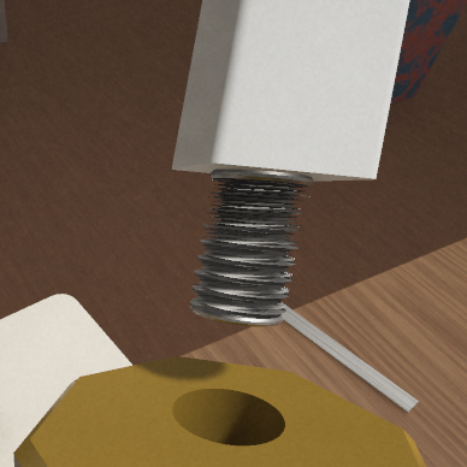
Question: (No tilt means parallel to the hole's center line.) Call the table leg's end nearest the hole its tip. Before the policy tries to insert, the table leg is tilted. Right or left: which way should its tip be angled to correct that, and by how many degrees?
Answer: Right, 3 degrees

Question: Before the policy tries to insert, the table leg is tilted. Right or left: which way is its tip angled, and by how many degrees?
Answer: Left, 3 degrees

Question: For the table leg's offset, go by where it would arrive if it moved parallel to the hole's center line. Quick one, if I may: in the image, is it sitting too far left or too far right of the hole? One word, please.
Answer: left

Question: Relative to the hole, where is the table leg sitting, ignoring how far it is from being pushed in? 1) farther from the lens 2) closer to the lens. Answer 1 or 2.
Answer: 1

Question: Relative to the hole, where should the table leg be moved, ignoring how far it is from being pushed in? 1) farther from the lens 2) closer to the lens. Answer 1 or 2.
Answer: 2

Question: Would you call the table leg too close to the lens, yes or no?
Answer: No

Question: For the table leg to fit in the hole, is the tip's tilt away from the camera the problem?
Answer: No

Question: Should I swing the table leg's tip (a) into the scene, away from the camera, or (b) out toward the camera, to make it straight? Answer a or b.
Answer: a
